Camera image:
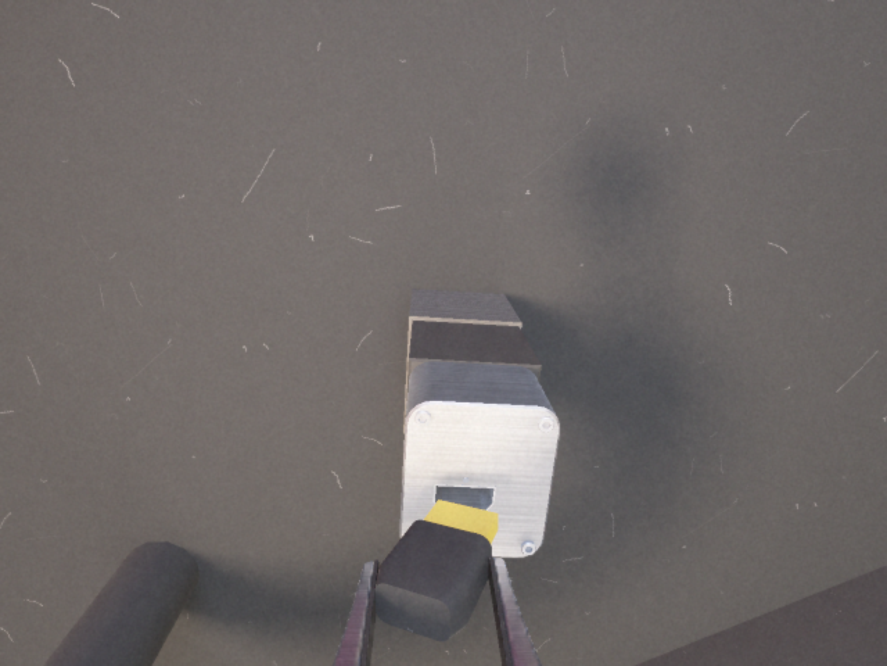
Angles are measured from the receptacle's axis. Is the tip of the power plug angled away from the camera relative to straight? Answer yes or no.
yes
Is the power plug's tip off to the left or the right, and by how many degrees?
The right, 24°
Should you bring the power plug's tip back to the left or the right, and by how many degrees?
The left, 24°
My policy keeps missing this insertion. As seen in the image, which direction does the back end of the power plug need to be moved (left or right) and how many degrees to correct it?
Right, 24 degrees
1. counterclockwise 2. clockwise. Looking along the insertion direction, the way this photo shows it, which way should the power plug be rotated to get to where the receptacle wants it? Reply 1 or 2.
2
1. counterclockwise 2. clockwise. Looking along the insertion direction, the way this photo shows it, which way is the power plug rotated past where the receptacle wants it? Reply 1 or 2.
1
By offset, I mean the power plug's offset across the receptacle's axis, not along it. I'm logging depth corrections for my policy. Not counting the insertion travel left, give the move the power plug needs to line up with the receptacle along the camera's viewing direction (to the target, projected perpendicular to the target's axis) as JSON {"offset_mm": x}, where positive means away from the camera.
{"offset_mm": 5.5}
